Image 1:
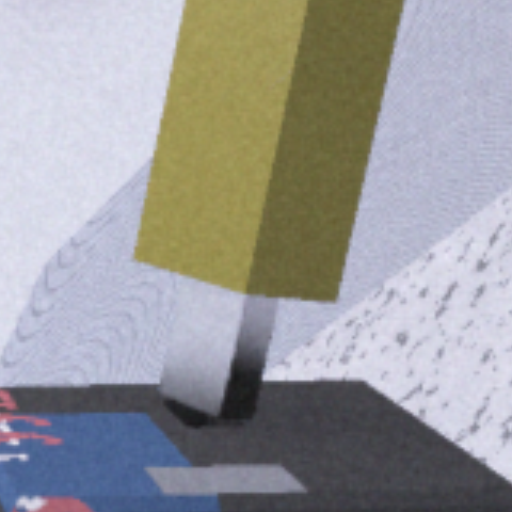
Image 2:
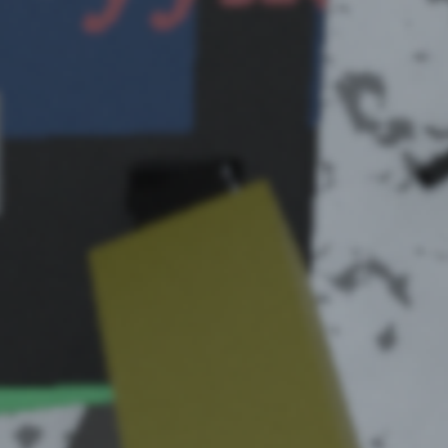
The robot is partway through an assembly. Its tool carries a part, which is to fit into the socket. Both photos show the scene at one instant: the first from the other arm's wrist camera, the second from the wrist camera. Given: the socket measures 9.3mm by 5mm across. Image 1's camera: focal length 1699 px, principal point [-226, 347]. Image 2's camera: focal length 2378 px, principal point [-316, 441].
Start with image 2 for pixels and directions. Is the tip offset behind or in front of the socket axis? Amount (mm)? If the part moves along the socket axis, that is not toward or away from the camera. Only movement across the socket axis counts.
behind, 0.1 mm
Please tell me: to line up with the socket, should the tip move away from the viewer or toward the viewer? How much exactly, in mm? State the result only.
toward, 0.1 mm
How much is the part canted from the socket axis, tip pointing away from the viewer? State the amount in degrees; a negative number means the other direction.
-10
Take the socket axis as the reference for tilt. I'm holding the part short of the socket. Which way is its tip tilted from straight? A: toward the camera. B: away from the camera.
A
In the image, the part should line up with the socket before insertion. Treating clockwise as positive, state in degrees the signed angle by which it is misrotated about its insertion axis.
-24°
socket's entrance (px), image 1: [201, 412]
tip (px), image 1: [204, 406]
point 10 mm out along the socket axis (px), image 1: [207, 296]
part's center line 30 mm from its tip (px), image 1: [280, 51]
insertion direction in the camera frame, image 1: [0.01, 0.97, 0.24]
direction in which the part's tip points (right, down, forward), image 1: [-0.16, 0.97, 0.19]
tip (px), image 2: [182, 192]
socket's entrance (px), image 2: [184, 188]
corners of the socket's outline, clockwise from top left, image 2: [127, 160], [244, 157], [241, 215], [125, 218]
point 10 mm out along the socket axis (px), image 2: [195, 233]
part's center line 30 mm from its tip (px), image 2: [234, 409]
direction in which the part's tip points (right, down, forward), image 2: [0.05, -0.60, 0.80]
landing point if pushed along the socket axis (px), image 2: [181, 190]
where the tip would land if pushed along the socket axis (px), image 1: [204, 412]
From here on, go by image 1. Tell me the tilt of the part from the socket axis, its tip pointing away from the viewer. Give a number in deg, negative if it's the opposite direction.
-5
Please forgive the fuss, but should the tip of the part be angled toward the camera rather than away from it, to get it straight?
No
